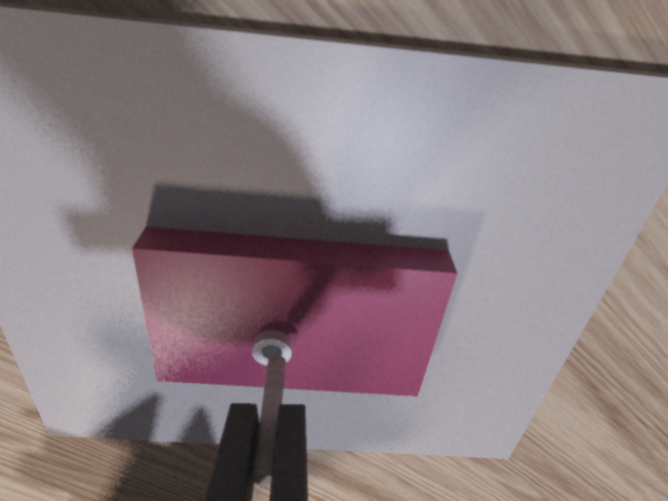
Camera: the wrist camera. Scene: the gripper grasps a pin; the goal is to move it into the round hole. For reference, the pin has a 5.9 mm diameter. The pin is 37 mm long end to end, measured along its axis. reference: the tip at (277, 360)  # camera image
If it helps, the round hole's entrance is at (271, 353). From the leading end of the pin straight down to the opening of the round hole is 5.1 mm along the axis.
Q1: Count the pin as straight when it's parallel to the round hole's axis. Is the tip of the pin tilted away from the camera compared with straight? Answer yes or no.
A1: no
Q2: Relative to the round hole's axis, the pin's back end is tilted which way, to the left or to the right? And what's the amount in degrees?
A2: 0°
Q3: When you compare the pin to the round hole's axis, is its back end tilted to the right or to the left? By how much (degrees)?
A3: 0°
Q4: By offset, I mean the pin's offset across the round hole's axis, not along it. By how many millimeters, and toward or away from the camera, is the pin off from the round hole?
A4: 2.4 mm toward the camera.
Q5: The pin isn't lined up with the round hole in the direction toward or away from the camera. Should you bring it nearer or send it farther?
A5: Farther
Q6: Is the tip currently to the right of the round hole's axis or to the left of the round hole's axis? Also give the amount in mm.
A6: 2.1 mm right
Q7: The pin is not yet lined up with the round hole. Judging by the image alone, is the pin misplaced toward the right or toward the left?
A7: Toward the right
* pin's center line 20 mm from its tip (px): (270, 418)
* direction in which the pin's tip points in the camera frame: [0.00, -0.65, 0.76]
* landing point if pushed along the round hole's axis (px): (278, 348)
